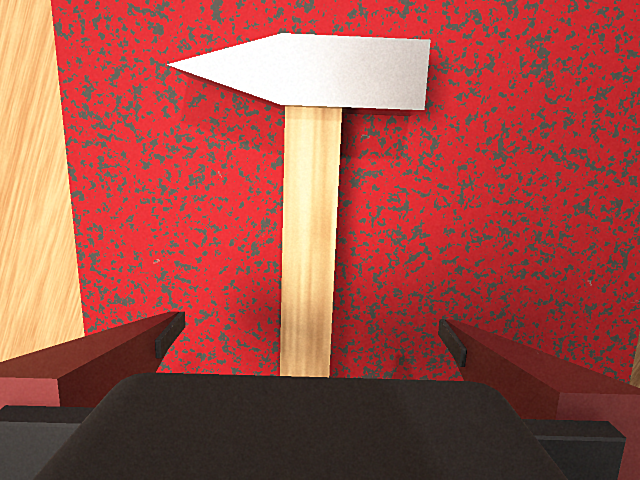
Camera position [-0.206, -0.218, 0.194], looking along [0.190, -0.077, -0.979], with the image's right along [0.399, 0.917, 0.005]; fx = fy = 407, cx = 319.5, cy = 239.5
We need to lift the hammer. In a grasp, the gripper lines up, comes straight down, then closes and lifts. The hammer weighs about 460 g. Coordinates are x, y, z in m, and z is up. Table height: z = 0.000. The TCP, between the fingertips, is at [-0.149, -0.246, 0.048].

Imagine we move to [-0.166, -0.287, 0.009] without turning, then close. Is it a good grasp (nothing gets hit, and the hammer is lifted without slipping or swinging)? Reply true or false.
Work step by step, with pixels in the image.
Open fingertips: [116, 287] and [321, 294]
Their height above the table: 0.009 m
Way in: a finger hits the hammer at [322, 295].
Answer: false
